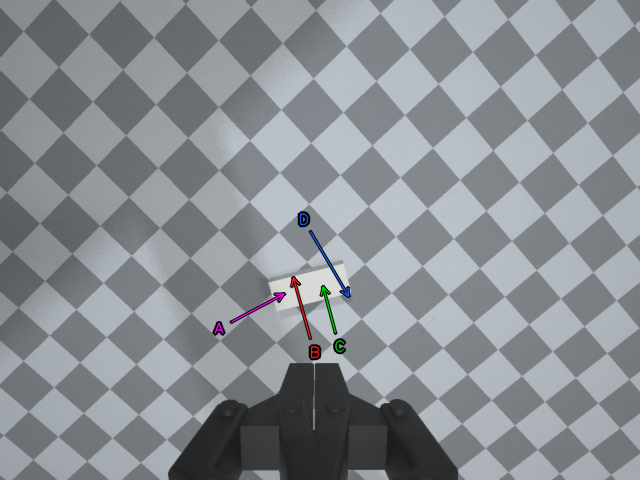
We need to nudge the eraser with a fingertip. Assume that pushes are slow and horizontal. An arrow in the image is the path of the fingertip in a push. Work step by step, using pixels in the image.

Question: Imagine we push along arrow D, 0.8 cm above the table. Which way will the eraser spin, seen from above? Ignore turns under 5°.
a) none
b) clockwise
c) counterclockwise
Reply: Center of mass: (310, 285)
Path: (310, 231) to (348, 296)
Looking along the push, its line passes 2.1 cm left of the center of mass.
Pushing on the left turns it clockwise.
Answer: b
